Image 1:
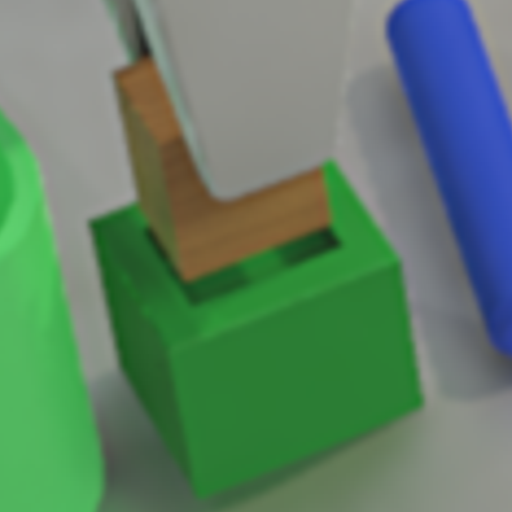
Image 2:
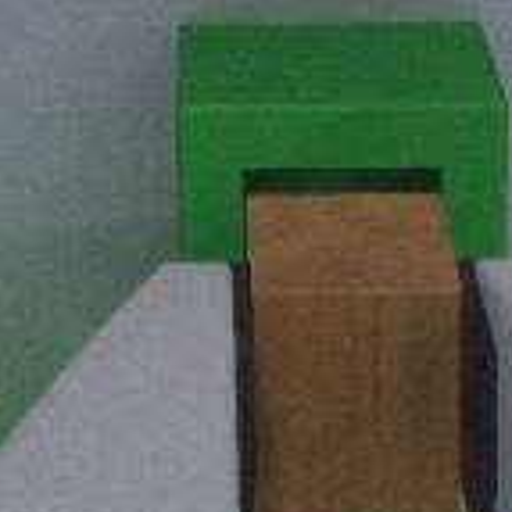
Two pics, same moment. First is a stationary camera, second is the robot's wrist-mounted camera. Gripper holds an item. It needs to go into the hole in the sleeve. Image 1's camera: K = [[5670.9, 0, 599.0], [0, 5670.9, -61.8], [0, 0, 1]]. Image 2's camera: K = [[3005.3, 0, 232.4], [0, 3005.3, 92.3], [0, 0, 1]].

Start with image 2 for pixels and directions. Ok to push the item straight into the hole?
Yes. It's lined up and straight, so slide it straight in.
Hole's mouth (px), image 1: [242, 237]
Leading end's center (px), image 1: [234, 215]
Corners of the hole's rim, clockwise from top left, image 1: [141, 227], [292, 168], [344, 246], [191, 307]
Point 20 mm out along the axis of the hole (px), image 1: [216, 100]
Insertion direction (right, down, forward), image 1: [0.09, 0.74, 0.66]
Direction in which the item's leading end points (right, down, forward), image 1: [0.09, 0.74, 0.66]
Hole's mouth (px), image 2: [342, 288]
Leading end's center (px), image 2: [342, 309]
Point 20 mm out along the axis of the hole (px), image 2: [355, 393]
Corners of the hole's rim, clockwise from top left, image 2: [242, 169], [442, 167], [440, 405], [244, 407]
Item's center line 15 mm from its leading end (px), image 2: [352, 389]
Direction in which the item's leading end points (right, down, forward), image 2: [-0.01, -0.27, 0.96]
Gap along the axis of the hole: 3 mm
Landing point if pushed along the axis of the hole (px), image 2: [340, 293]
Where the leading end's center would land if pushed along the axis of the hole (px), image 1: [239, 237]
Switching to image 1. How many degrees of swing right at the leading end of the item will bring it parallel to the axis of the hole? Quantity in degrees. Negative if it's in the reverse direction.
0
